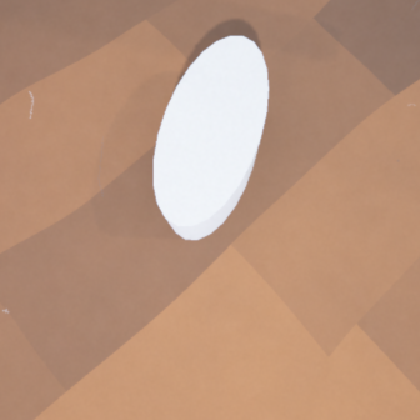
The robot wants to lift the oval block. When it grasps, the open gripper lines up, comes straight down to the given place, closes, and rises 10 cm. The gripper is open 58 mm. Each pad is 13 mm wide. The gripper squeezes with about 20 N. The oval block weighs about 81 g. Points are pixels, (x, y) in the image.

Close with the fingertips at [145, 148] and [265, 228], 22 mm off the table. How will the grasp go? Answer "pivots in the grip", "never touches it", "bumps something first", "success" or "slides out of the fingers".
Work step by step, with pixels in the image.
Way in: clear.
The fingers overlap it by 16 mm from their tips.
Width at the pads: 36 mm
Once gripped, the pads press on it about 10° from head-on.
Weight: about 81 g
Center of mass: [213, 140], 20 mm horizontally from the middle of where it's gripped
The pads can hold that.
Answer: success
